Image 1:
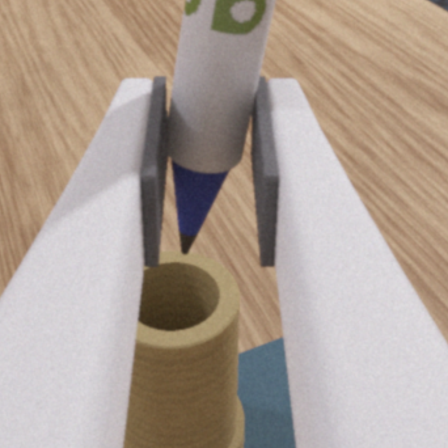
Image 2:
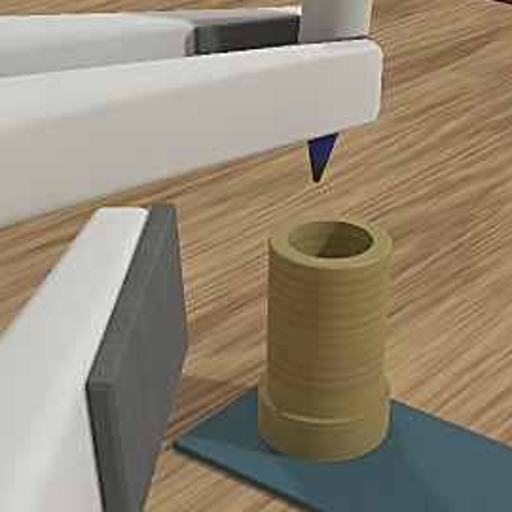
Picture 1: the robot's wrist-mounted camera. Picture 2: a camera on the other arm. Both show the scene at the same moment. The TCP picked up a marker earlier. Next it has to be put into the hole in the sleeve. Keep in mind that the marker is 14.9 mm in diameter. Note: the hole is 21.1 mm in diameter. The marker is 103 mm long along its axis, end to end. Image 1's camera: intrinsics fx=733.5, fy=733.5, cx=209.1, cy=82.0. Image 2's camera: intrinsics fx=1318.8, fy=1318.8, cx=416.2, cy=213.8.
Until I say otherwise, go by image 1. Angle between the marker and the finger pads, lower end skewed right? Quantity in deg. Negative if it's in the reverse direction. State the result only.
-9
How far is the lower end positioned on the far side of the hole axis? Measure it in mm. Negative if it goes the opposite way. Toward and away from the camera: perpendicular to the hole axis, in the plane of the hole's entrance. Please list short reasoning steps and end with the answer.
Image 1: lower end at (184, 252), hole at (172, 294)
Image 2: lower end at (316, 181), hole at (330, 239)
Let g be the gap along the axis, d the offset away from image 1's camera, and s the offset to the right in image 1
s ≈ 2.8 mm
In image 1 it looks 8.2 mm out along the axis: 0.71 g + 0.7 d - 0.01 s = 8.2
In image 2 it looks -3.8 mm across the axis (right is positive): 0.83 d + 0.56 s = -3.8
Solving: g = 18.0 mm, d = -6.5 mm
Final answer: -6.5
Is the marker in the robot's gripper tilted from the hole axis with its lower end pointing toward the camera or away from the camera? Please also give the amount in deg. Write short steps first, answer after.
If it were straight, the marker would be seen about 49° from end-on
It's seen about 48° from end-on
Its rear end leans 49 - 48 = 1° toward the camera, so its lower end points away from the camera
Final answer: 1° away
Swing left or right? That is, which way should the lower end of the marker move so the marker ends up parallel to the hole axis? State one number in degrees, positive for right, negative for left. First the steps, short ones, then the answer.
Lower end at (184, 252)
50 mm back along its center line: (224, 31)
If it were straight, that would be at (180, 27)
The difference has a component of 44.3 px right
At about 5.82 px/mm, that's 44.3 / 5.82 = 7.6 mm
Its rear end leans asin(7.6 / 50) = 9° that way, so its lower end points left
Final answer: 9
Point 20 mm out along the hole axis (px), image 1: (170, 223)
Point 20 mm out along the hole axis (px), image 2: (333, 163)
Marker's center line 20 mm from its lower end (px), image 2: (325, 105)
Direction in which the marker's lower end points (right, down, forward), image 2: [-0.14, 0.84, 0.53]
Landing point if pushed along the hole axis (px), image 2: (314, 249)
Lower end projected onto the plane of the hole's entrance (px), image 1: (186, 315)
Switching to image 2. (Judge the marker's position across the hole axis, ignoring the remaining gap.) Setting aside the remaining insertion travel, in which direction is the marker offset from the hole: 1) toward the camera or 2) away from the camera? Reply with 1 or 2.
1
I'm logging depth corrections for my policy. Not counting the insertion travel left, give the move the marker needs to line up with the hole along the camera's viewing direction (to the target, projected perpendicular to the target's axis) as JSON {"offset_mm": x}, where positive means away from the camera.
{"offset_mm": 5.9}
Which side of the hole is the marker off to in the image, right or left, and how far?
Left, 3.8 mm
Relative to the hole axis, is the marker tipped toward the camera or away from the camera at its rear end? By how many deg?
8° toward
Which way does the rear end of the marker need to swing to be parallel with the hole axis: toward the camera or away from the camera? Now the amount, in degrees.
8° away
